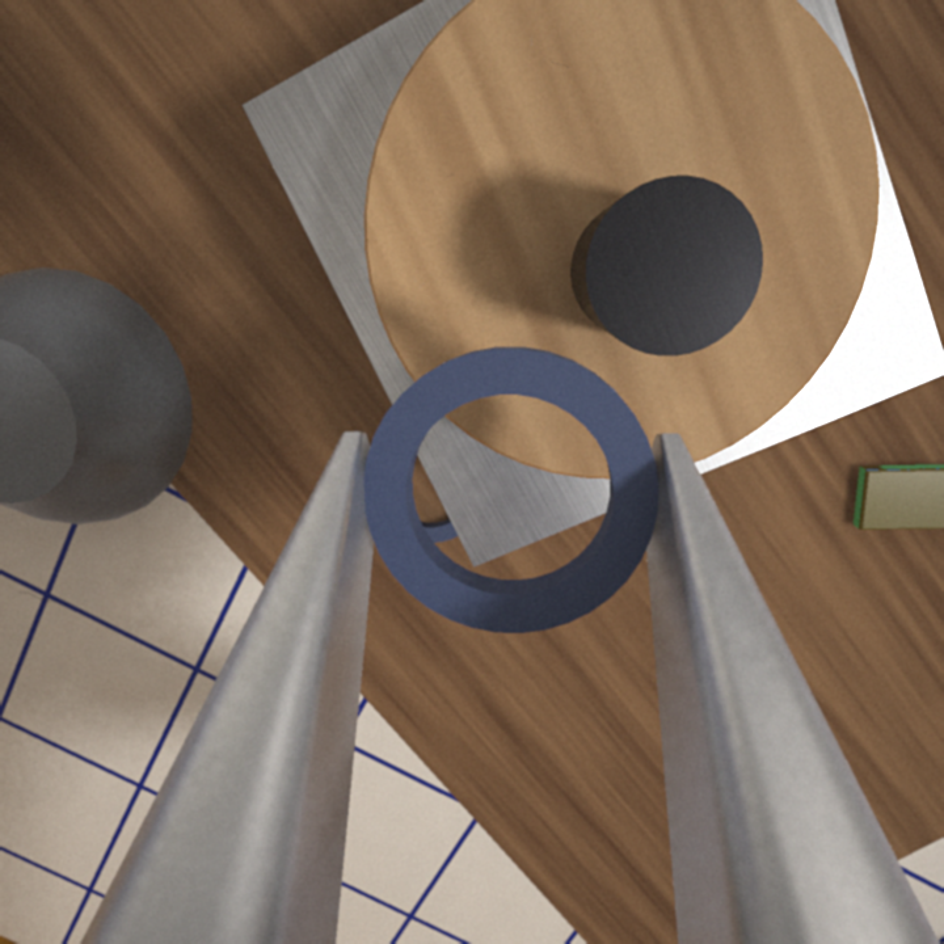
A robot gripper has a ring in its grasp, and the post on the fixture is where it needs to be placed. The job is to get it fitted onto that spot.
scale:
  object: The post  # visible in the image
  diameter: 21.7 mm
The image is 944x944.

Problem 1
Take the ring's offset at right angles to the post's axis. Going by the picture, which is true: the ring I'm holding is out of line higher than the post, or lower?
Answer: lower

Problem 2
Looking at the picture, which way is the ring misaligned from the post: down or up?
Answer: Down

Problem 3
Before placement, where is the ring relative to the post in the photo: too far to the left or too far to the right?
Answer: It's too far to the left.

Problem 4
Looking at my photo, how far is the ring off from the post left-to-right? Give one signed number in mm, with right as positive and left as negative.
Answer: -19.8 mm

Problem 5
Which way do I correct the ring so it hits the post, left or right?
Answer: right
